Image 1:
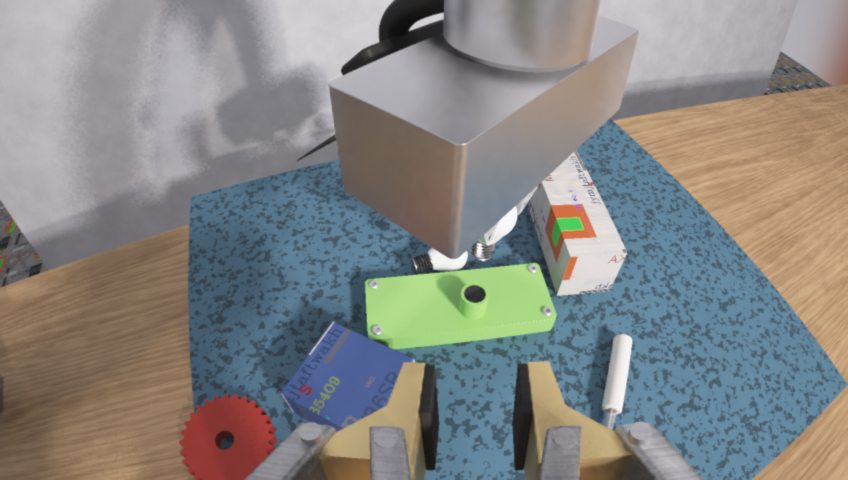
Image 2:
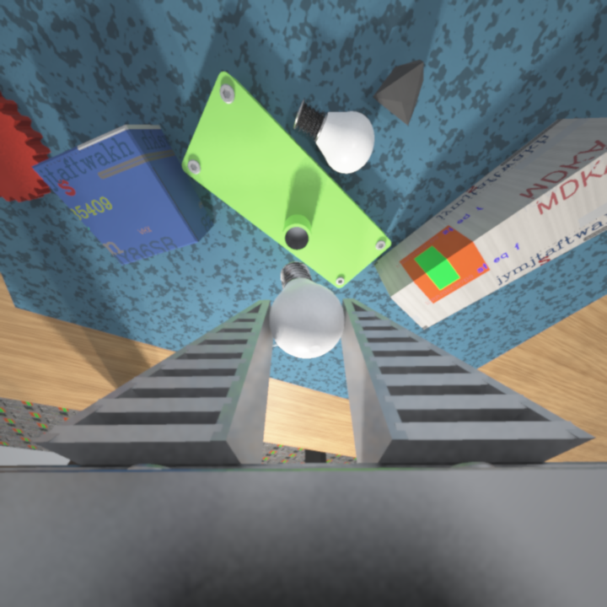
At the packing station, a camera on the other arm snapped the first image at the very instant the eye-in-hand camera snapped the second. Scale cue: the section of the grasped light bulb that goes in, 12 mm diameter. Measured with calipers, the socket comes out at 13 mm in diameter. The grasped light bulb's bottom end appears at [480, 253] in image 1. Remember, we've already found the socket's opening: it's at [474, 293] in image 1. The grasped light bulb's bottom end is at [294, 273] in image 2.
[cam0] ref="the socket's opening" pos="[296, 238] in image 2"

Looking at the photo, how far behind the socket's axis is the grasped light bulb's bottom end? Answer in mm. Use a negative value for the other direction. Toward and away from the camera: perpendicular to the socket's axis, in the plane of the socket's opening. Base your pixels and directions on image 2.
0.0
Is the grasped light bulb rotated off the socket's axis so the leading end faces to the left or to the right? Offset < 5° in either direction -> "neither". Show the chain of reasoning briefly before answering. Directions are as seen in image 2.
Leading end at [294, 273]
30 mm back along its center line: [309, 328]
If it were straight, that would be at [291, 326]
The difference has a component of 17.8 px to the right
At about 3.32 px/mm, that's 17.8 / 3.32 = 5.4 mm
Its tail end leans asin(5.4 / 30) = 10° that way, so its leading end points to the left
Final answer: left
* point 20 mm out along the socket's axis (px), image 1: [477, 272]
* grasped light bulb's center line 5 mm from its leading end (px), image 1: [482, 246]
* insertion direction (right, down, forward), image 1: [0.00, 0.69, 0.73]
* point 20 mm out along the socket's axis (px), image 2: [295, 256]
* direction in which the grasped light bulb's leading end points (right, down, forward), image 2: [-0.17, -0.66, 0.73]
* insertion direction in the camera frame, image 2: [0.00, -0.63, 0.78]
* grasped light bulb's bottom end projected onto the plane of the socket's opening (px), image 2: [296, 238]
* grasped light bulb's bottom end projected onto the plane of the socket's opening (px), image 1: [474, 293]
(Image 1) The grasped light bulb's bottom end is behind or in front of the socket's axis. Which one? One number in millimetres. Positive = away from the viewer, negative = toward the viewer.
0.0
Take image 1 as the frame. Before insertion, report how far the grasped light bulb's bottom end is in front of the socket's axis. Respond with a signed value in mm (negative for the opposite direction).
0.0
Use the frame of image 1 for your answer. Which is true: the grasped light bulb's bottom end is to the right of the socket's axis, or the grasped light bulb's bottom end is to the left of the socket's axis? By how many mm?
0.0 mm
